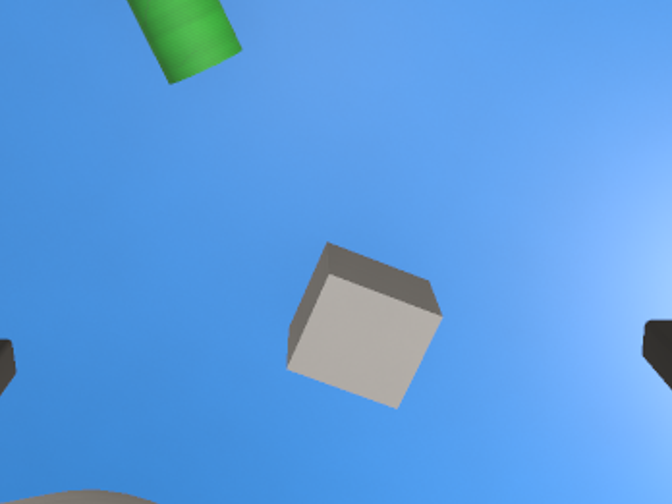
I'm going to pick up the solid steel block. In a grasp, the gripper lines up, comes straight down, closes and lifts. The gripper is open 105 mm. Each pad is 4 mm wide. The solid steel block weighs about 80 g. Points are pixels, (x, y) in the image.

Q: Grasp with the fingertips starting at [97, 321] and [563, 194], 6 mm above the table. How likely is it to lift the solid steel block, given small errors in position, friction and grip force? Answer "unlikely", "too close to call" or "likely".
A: unlikely
